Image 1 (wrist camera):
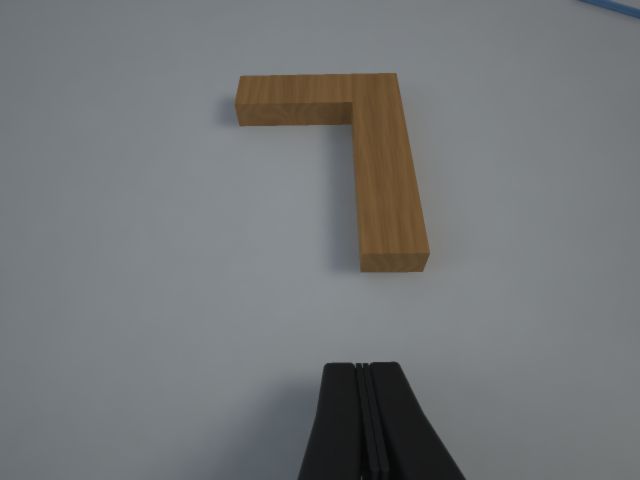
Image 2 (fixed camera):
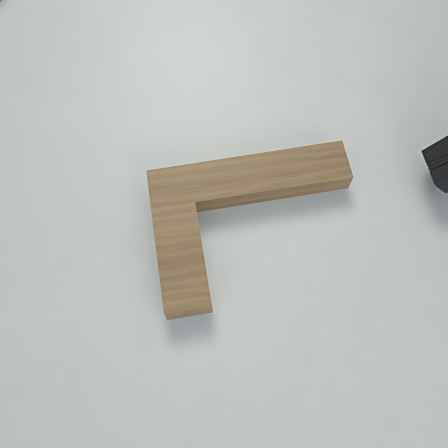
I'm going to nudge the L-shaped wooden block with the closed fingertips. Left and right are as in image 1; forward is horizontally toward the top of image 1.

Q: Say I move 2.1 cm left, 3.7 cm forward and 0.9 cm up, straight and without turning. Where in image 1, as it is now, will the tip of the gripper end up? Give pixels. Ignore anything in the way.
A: (293, 271)

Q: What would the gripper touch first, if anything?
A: Nothing
